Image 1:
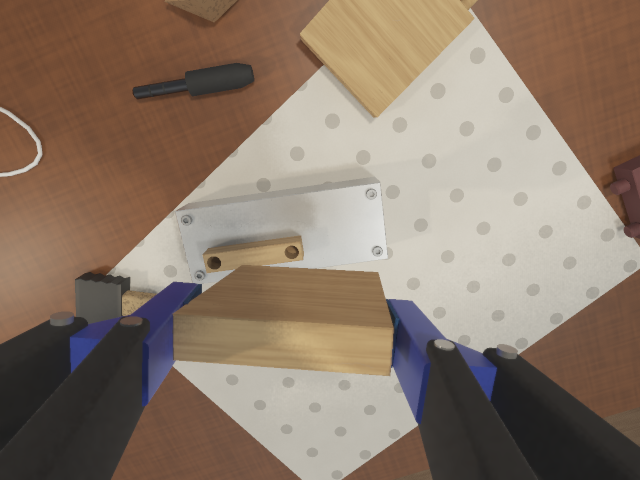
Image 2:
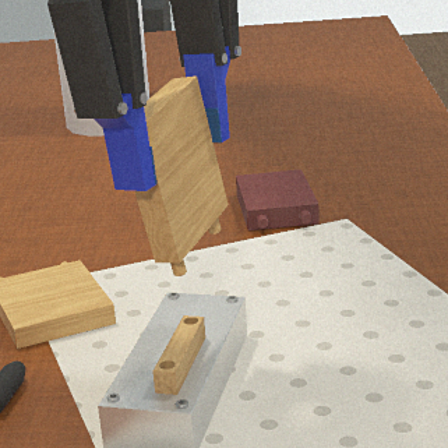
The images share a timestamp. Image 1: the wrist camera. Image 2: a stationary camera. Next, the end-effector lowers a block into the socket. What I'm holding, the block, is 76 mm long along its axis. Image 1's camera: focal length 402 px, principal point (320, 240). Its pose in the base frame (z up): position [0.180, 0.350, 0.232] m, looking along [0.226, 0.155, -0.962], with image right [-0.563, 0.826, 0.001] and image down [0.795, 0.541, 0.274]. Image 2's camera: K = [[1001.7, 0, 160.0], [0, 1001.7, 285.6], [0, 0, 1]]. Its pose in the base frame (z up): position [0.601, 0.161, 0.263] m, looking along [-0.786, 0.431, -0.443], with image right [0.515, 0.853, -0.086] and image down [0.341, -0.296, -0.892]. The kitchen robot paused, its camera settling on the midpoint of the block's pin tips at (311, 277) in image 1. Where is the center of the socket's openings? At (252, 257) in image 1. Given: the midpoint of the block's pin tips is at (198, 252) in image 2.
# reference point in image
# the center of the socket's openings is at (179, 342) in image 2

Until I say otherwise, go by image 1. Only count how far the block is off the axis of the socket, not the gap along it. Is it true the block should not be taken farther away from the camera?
No

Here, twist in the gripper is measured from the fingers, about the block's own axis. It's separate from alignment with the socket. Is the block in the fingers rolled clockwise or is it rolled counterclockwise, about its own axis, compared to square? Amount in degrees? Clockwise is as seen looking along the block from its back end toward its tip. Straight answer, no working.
Counterclockwise, 3°

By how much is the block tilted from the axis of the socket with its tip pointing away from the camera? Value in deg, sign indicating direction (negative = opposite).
6

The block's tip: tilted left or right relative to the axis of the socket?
Right

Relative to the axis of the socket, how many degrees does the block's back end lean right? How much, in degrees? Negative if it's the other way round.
-7

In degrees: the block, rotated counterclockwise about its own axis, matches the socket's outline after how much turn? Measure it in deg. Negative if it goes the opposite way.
10

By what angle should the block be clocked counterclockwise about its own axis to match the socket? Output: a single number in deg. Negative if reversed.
10

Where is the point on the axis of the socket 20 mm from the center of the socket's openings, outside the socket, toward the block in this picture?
(245, 271)

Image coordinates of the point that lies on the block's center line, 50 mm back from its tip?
(294, 313)

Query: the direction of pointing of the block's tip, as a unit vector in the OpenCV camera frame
[0.09, -0.13, 0.99]

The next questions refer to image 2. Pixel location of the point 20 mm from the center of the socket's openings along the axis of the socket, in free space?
(176, 303)

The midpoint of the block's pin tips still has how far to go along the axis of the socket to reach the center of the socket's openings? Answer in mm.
31.4 mm

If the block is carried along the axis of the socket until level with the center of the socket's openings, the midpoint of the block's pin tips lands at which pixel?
(202, 310)

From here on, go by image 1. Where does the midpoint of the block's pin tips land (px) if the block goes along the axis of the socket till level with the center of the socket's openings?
(312, 255)
